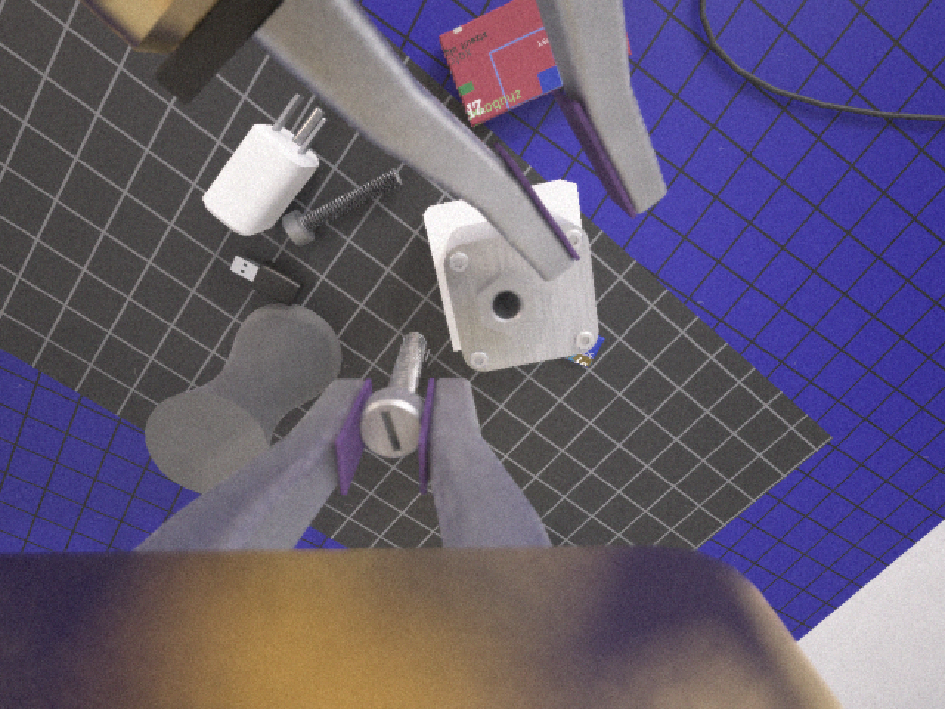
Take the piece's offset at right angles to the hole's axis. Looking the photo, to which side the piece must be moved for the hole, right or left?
Right
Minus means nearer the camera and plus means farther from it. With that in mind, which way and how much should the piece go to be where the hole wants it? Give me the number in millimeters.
-13 mm
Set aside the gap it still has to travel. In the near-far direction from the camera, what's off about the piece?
It's too far from the camera.
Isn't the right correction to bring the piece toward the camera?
Yes
